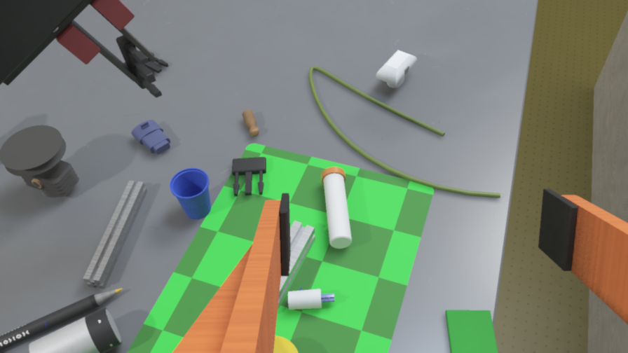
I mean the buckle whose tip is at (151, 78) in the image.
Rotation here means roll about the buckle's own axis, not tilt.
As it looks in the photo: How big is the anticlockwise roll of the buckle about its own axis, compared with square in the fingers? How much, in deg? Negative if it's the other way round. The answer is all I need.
-24
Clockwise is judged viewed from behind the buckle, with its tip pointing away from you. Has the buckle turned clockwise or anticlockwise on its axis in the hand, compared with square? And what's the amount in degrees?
anticlockwise, 24°
